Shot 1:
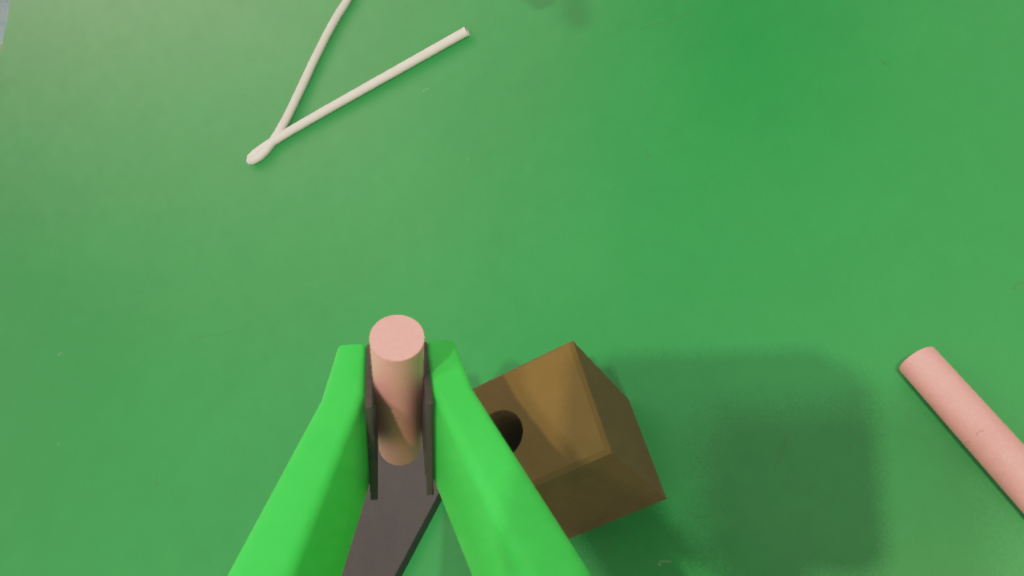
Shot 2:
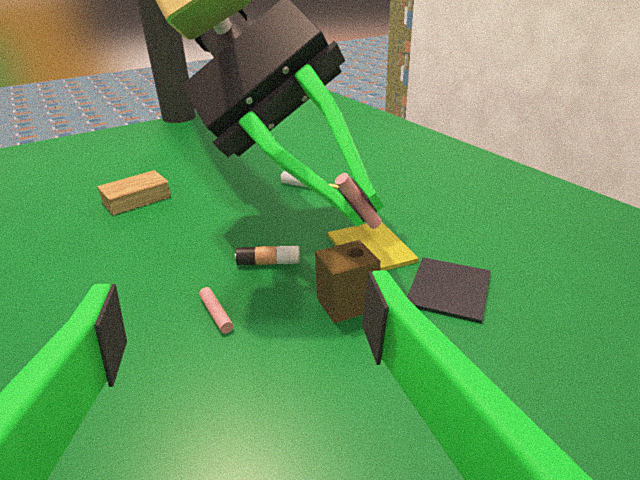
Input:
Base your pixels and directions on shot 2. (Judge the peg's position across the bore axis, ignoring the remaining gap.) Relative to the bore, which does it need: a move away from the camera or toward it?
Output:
toward
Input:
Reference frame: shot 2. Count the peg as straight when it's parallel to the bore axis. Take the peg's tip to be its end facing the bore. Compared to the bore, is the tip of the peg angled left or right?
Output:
Right.
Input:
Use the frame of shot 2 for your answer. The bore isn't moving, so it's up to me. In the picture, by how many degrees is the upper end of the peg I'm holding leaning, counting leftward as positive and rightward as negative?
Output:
30°
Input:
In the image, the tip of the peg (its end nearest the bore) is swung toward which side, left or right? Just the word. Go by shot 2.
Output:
right
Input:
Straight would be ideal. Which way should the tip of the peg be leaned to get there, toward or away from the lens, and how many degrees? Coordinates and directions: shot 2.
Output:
Toward the lens, 15°
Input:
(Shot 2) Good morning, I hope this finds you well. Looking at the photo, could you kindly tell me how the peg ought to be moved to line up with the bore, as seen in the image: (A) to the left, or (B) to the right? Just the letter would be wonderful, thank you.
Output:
A
